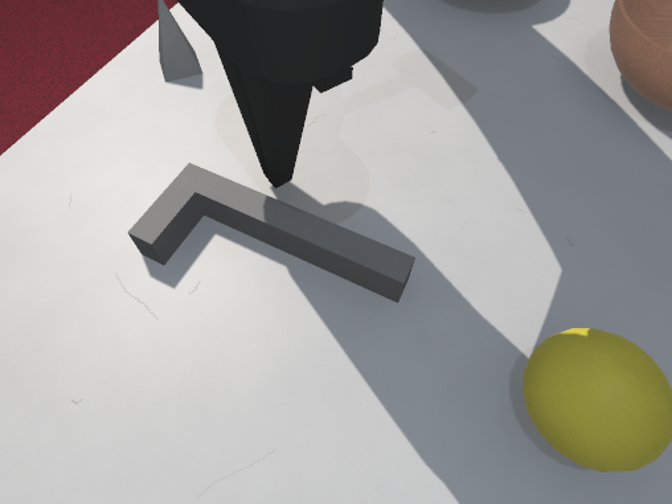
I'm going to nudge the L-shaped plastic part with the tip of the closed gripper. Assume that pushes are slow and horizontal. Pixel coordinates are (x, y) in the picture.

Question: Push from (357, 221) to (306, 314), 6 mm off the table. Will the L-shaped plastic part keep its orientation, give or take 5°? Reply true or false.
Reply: false
